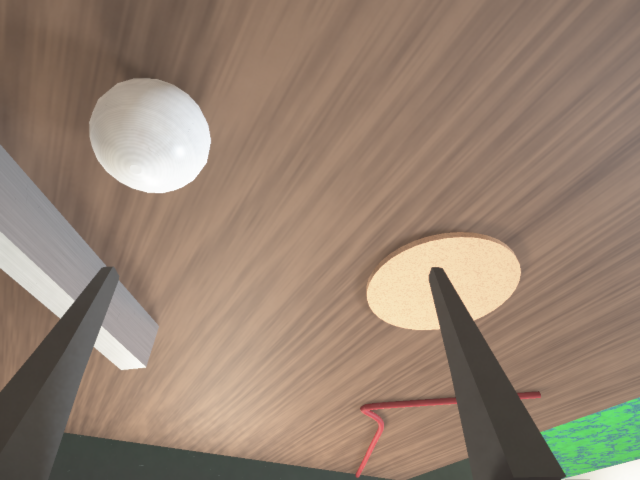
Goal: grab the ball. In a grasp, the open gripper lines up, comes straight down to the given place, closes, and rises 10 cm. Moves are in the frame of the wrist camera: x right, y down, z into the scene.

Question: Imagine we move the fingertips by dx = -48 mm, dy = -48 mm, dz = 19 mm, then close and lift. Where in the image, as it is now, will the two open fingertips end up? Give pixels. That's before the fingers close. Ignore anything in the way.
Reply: (14, 134) and (287, 138)

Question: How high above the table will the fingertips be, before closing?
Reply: 23 mm

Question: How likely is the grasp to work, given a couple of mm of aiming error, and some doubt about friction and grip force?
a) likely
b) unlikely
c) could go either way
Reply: a

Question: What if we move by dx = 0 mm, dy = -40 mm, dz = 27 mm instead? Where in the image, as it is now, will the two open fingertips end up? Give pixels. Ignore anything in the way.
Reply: (153, 162) and (410, 165)

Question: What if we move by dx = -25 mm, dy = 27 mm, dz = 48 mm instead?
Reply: (117, 322) and (342, 321)

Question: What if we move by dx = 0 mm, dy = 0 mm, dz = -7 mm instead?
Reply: (104, 273) and (436, 273)
